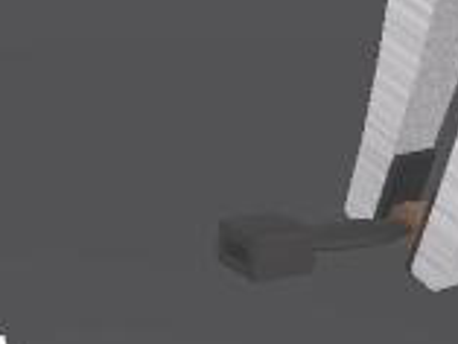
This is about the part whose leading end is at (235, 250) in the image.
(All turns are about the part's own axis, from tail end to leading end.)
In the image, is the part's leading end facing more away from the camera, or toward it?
Toward

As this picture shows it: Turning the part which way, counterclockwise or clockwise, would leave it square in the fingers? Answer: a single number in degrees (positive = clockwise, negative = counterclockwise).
+17
